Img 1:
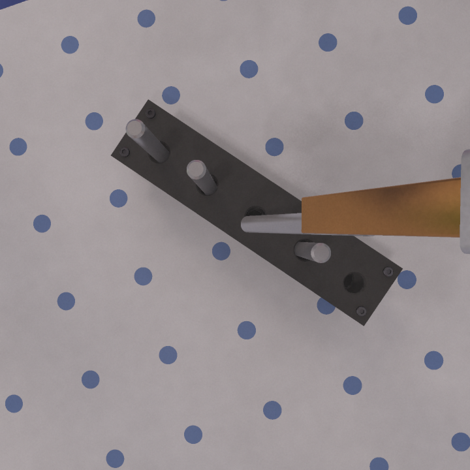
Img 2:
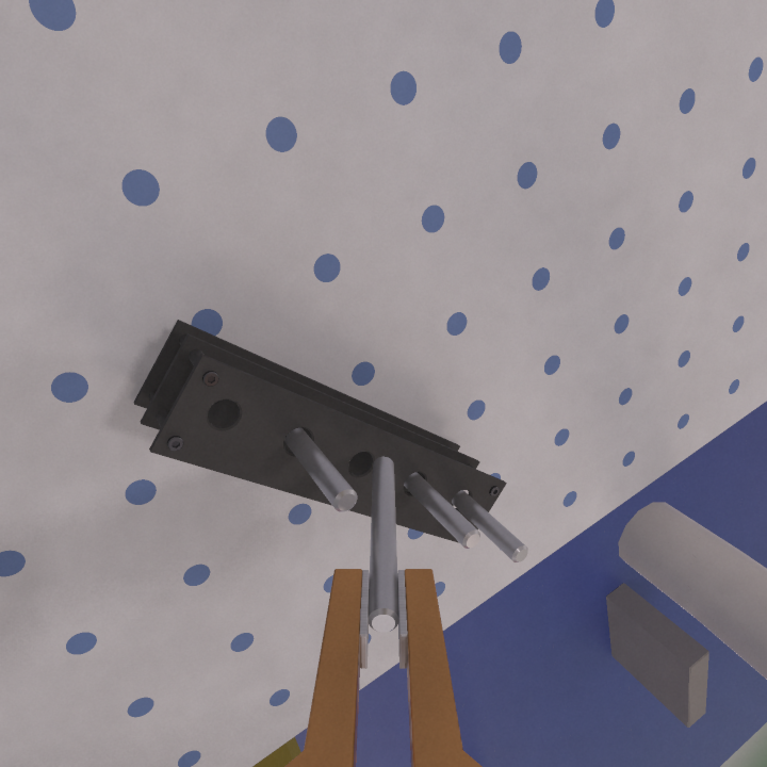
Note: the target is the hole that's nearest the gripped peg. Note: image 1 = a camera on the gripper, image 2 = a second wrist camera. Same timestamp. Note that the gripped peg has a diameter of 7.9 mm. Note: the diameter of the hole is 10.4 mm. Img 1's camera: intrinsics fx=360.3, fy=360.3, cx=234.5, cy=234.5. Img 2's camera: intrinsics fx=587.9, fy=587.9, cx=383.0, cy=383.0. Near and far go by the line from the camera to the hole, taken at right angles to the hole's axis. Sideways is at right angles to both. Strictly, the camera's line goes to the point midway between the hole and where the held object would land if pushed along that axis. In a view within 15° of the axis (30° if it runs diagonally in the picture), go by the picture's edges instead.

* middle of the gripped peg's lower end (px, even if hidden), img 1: (247,224)
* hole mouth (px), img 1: (255,217)
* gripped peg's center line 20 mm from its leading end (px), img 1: (269,224)
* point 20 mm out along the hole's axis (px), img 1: (256,214)
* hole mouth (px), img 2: (361,464)
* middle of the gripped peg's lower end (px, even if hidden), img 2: (383,464)
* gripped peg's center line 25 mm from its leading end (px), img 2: (383,503)
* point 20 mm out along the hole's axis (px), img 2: (386,491)
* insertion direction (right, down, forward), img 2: [-0.47, -0.37, 0.80]
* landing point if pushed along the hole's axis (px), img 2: (371,452)
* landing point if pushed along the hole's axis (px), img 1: (247,225)
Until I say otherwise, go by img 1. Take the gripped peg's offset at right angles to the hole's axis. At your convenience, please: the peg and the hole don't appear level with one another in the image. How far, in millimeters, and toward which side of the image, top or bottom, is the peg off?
Toward the bottom, 4 mm
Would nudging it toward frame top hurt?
No
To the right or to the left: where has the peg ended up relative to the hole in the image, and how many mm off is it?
To the left, 4 mm
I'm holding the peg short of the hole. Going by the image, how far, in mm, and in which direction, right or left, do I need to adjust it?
4 mm, right
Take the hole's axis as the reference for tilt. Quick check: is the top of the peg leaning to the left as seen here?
No.
